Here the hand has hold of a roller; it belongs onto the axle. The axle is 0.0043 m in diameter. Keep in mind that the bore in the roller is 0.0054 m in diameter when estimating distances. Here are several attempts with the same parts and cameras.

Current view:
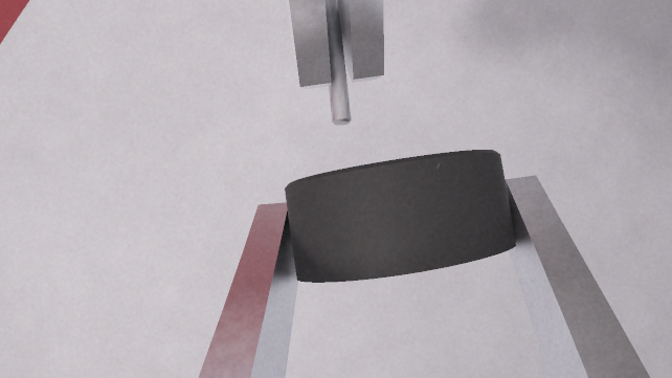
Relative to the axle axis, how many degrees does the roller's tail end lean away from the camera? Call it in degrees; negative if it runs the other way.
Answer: 4
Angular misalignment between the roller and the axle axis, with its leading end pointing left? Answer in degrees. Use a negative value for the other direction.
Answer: 2
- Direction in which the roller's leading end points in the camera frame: [-0.14, -0.96, 0.24]

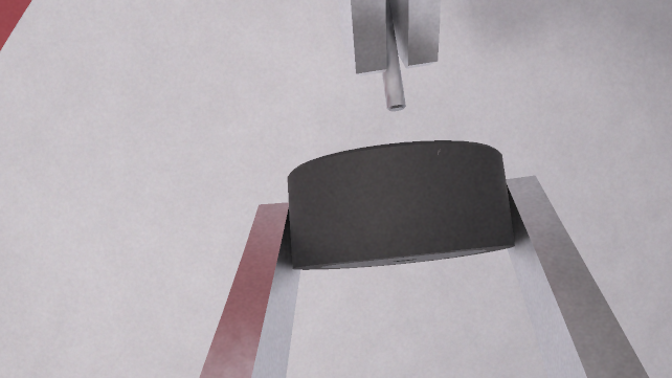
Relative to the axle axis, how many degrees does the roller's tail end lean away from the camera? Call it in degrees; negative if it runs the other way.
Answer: -5
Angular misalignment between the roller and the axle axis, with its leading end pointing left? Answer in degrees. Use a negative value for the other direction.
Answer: -2
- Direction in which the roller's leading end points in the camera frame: [-0.08, -0.93, 0.35]

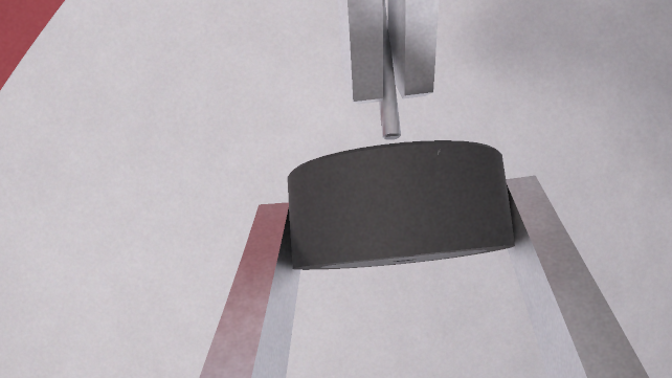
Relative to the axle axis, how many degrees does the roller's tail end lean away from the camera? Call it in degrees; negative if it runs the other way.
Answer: 0
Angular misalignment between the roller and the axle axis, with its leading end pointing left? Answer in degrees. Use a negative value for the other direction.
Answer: 0
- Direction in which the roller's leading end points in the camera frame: [-0.08, -0.93, 0.35]

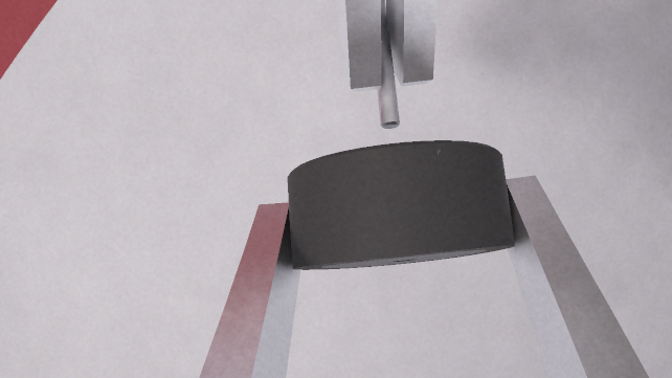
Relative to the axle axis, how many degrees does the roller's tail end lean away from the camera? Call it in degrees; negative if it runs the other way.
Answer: 0
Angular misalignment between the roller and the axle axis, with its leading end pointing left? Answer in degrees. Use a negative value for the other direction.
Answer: 0
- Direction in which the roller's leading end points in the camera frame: [-0.08, -0.93, 0.35]

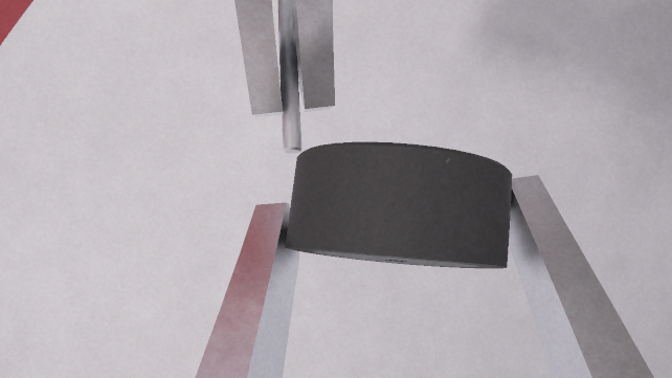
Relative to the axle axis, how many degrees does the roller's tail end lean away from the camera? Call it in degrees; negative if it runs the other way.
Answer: 1
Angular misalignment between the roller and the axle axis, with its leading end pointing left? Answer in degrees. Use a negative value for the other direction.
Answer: -11
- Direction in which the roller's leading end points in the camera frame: [0.11, -0.94, 0.33]

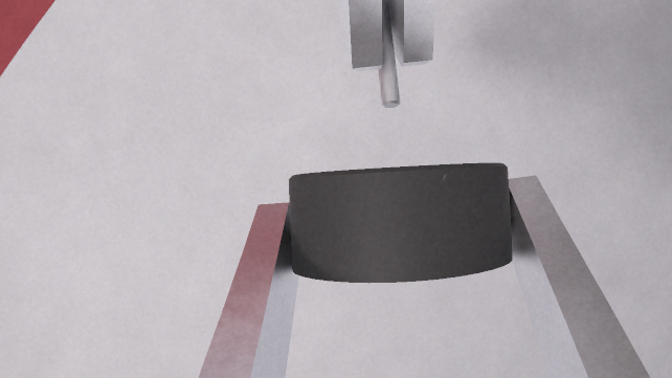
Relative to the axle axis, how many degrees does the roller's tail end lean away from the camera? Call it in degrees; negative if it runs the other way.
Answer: 9
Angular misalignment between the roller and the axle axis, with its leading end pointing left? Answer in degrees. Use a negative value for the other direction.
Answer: -3
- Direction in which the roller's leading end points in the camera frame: [-0.04, -0.98, 0.19]

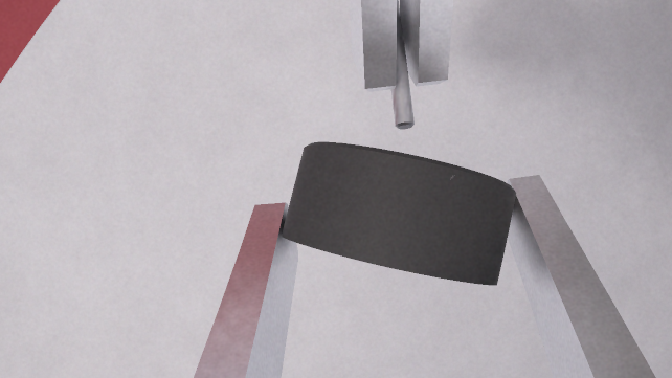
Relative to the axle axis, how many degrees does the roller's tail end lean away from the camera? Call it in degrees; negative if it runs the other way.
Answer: 4
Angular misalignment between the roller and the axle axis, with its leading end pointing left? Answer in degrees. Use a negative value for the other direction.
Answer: -19
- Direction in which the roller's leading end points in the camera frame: [0.23, -0.94, 0.24]

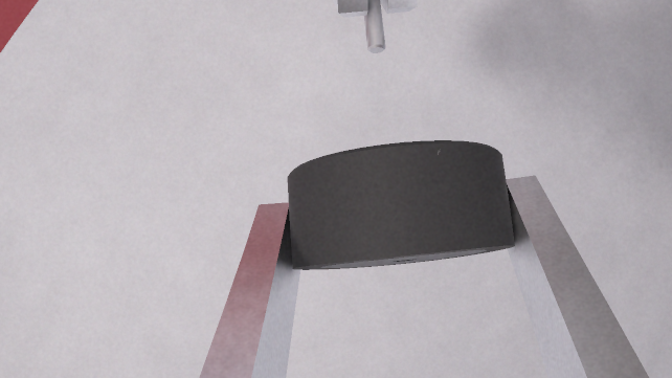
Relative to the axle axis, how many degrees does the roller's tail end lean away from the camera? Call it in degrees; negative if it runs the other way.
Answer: 0
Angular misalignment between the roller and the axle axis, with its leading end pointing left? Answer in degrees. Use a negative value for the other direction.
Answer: 0
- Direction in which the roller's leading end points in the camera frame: [-0.08, -0.93, 0.35]
